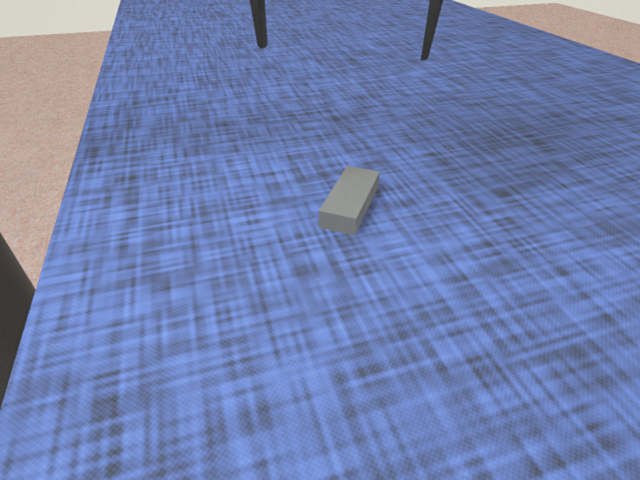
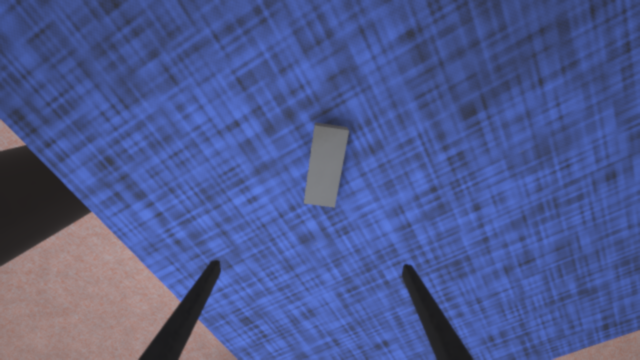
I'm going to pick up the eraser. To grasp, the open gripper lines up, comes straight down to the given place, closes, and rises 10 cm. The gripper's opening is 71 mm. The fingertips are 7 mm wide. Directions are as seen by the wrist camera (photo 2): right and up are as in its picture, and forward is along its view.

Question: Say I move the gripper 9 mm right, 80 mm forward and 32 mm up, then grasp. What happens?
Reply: It's held firmly, and lifts cleanly.
